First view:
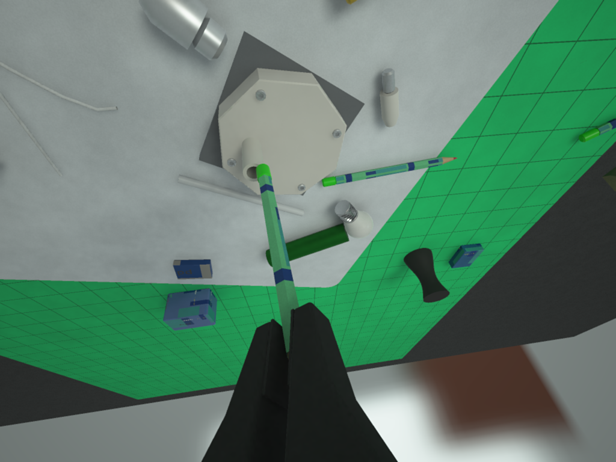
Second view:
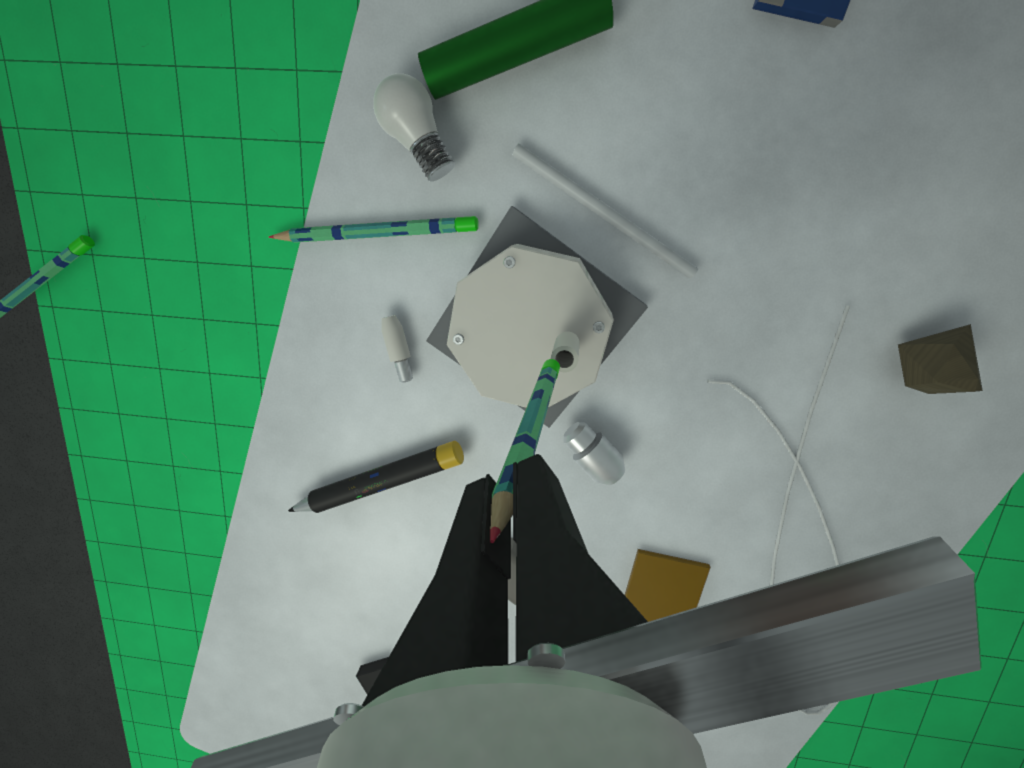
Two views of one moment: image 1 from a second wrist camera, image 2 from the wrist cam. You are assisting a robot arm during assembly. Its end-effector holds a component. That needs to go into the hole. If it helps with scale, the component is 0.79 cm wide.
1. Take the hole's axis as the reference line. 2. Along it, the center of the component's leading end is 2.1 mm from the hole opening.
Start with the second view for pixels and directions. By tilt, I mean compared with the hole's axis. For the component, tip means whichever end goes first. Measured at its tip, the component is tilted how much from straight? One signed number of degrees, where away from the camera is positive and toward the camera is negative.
-2°
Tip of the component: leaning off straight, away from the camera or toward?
Toward
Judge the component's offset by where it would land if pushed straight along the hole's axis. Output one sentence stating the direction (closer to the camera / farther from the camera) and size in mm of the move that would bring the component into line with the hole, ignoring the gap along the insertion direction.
Move it 4.1 mm closer to the camera.
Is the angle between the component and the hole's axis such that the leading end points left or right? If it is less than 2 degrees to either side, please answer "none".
none
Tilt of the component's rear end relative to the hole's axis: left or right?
left
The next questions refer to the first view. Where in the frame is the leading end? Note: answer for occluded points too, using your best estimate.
[262, 168]
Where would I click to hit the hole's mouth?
[253, 172]
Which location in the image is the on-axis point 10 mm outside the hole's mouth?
[254, 182]
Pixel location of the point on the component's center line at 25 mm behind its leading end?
[267, 194]
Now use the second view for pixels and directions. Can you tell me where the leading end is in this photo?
[551, 366]
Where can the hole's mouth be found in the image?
[564, 359]
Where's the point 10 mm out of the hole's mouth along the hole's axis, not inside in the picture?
[563, 365]
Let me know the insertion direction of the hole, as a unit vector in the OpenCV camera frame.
[0.15, -0.32, 0.93]
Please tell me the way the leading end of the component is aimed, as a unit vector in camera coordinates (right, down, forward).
[0.19, -0.35, 0.92]
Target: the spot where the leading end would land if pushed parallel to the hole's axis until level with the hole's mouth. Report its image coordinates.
[551, 365]
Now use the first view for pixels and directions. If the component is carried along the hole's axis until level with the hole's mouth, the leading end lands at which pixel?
[262, 166]
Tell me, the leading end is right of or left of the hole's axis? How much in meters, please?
0.0053 m right
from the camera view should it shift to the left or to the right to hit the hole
to the left
